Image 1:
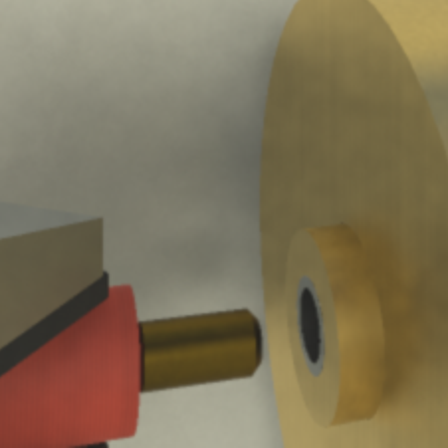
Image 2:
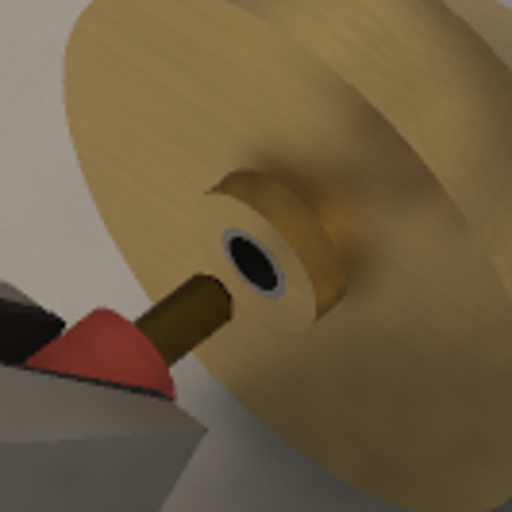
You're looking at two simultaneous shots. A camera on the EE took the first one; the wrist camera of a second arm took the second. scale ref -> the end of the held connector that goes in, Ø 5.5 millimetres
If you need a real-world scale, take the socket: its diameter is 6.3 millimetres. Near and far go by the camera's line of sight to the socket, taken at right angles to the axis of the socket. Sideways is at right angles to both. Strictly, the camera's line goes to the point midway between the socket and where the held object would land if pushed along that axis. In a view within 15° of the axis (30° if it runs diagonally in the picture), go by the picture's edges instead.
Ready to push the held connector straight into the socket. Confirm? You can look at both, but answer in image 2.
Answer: Not yet. Shift the held connector 1 mm further from the camera. Then slide it straight in.
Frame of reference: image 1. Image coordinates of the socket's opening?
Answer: (310, 324)
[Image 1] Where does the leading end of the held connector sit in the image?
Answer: (257, 341)
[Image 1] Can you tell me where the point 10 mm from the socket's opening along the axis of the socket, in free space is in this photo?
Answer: (200, 343)
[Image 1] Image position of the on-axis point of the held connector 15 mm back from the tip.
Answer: (81, 364)
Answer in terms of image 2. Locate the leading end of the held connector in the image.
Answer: (218, 292)
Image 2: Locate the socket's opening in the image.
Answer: (253, 263)
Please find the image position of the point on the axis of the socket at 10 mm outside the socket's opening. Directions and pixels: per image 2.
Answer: (179, 324)
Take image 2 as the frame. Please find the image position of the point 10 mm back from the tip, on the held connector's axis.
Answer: (140, 352)
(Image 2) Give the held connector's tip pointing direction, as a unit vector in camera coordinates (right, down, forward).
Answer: [0.67, -0.54, 0.50]
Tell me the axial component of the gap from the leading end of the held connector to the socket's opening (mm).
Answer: 5
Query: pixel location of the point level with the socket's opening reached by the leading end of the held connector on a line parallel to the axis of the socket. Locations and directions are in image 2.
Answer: (256, 262)
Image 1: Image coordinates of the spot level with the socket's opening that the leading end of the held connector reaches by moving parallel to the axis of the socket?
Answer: (312, 331)
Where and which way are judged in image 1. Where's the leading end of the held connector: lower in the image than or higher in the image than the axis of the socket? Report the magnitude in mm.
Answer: 1 mm lower
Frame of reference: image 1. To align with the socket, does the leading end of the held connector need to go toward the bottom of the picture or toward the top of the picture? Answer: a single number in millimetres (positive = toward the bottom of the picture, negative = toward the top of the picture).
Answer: -1
